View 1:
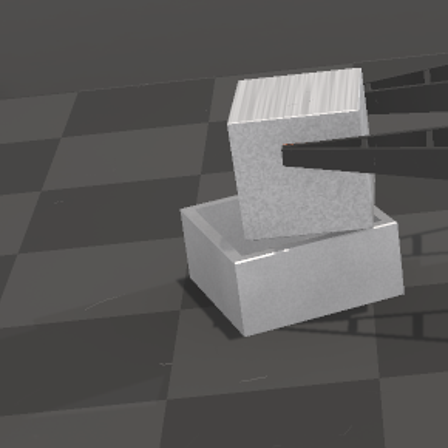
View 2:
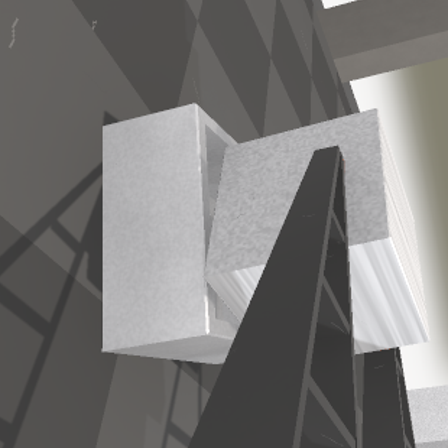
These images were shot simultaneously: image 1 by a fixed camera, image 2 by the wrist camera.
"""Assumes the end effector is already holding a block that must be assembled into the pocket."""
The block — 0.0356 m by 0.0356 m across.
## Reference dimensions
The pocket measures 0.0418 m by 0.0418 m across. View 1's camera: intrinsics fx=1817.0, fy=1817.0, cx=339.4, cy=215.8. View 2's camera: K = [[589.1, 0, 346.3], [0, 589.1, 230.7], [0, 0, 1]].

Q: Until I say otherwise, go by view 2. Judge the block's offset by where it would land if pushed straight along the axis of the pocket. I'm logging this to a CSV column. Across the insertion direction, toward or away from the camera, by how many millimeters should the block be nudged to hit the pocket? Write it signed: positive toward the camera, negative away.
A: -8

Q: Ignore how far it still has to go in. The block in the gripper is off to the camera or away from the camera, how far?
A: To the camera, 8 mm.

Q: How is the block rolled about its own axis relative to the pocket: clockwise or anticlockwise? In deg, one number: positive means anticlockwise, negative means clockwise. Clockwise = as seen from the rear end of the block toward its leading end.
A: -24
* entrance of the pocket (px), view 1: (285, 214)
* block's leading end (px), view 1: (312, 209)
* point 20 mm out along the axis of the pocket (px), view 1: (277, 149)
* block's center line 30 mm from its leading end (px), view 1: (298, 111)
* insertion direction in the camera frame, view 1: [0.10, 0.92, 0.37]
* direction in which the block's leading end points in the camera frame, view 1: [0.12, 0.91, 0.39]
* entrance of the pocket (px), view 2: (251, 241)
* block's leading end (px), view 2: (250, 258)
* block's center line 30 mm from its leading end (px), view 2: (381, 230)
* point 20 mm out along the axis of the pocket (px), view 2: (332, 225)
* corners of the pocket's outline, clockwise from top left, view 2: (204, 123), (275, 188), (289, 338), (215, 318)
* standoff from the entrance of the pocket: 2 mm
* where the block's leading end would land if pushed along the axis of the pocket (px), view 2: (242, 260)
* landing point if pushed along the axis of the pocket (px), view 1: (312, 216)

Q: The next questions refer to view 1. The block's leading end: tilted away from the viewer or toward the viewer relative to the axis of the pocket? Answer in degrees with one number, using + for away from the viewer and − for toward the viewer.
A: +1

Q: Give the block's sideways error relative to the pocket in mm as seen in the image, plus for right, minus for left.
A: +8 mm
